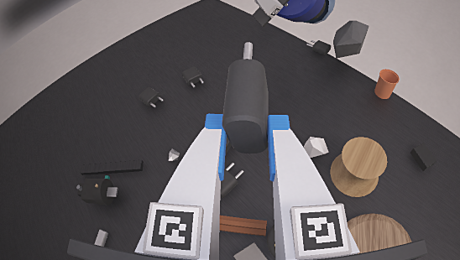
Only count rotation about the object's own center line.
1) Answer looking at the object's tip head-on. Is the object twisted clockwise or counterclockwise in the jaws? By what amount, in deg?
Clockwise, 9 deg
